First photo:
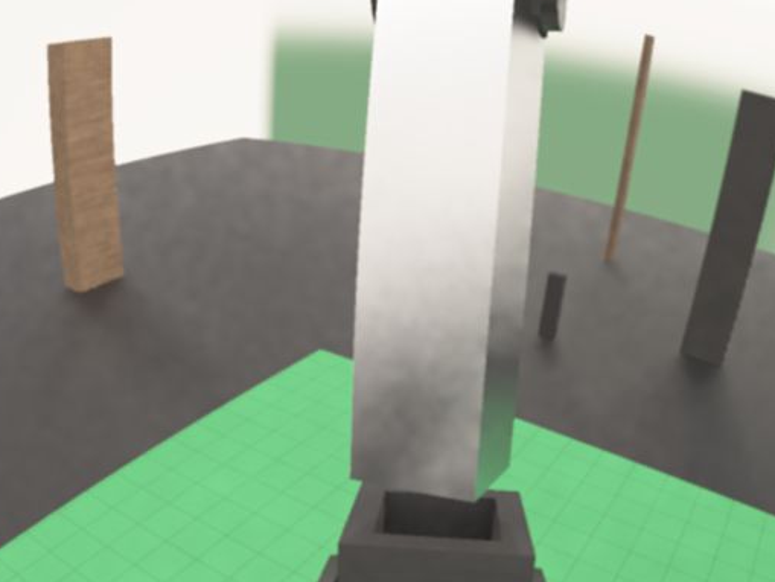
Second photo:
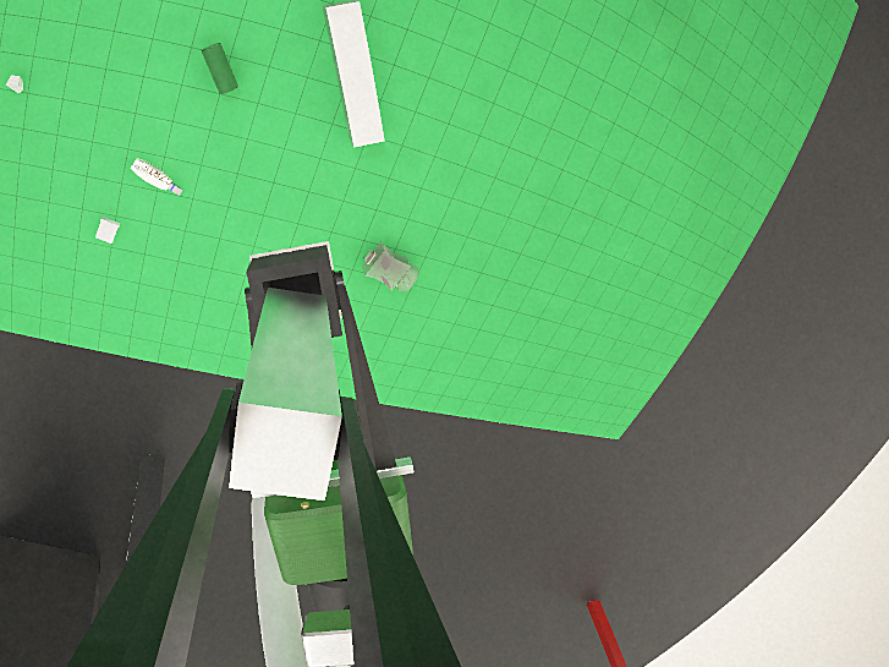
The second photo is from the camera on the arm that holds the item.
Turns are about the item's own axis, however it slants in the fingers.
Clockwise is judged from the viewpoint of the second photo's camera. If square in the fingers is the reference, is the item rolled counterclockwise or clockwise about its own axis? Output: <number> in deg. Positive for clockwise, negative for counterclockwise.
4
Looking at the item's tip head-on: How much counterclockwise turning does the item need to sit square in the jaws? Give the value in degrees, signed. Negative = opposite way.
-4
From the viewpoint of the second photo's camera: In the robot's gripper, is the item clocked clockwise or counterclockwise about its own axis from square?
Clockwise
